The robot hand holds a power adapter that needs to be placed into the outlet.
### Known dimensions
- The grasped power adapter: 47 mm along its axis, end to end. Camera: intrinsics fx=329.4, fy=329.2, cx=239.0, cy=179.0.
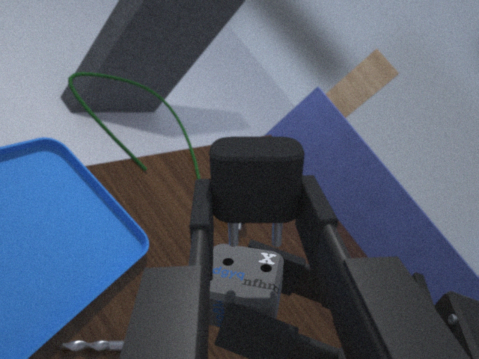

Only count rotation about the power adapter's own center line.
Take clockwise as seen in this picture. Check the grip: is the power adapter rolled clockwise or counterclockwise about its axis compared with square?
Clockwise
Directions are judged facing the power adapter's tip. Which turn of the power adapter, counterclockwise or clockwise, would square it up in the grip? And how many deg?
Clockwise, 4.2°
